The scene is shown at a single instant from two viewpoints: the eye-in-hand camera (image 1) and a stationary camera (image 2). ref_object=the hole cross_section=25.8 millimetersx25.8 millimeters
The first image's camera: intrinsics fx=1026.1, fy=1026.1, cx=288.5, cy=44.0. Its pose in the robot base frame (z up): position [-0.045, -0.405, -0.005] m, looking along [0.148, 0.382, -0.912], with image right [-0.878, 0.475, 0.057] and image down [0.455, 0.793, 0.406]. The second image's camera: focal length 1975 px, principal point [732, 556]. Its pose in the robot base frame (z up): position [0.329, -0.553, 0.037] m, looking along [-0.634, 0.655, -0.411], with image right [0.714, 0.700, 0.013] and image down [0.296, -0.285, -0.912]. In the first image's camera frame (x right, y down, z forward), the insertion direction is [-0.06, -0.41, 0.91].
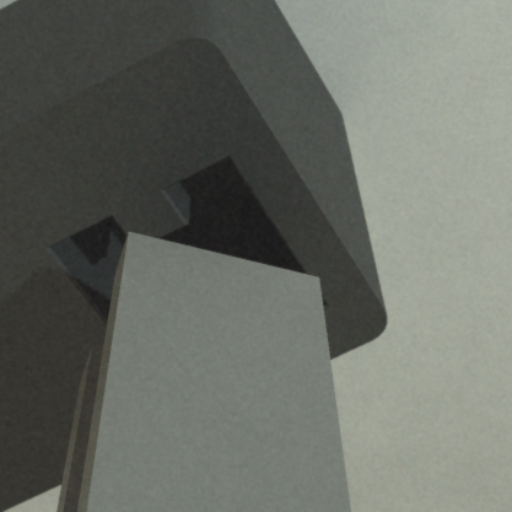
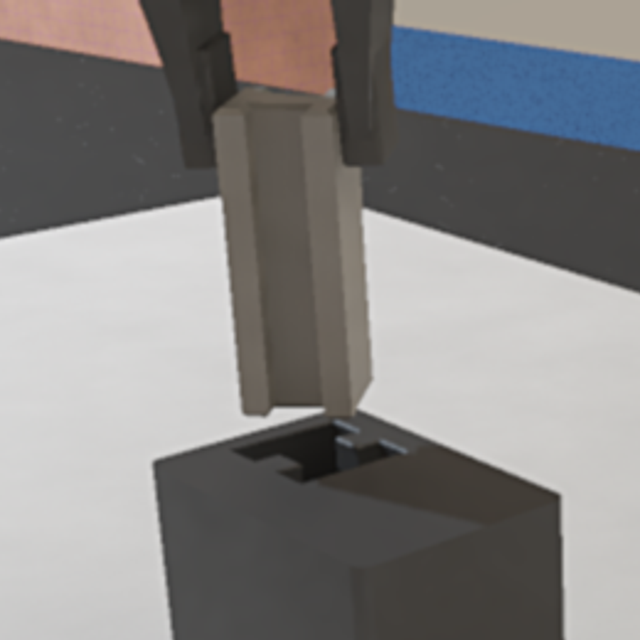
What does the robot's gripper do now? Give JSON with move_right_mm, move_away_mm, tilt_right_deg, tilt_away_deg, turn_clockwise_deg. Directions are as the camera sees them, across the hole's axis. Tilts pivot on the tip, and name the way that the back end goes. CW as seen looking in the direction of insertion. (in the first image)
{"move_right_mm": -1.1, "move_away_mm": 1.1, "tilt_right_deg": 0, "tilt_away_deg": 0, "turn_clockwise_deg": 43}
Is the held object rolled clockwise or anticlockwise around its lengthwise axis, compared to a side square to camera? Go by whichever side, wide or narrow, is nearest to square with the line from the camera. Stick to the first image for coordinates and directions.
Clockwise
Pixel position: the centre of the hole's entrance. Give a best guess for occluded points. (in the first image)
[190, 278]
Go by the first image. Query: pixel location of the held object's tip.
[197, 325]
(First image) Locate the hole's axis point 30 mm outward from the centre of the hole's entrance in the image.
[181, 459]
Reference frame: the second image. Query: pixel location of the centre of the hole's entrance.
[318, 450]
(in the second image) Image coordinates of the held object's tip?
[309, 401]
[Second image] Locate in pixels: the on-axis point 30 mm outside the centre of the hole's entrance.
[307, 312]
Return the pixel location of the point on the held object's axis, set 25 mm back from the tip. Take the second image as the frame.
[300, 284]
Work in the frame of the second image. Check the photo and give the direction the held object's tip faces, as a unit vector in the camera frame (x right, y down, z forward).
[-0.01, 0.91, 0.41]
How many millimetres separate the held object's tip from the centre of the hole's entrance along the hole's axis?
11 mm
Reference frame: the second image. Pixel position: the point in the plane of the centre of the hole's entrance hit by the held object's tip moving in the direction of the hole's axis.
[313, 449]
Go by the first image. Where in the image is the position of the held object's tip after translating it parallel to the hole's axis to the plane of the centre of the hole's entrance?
[199, 271]
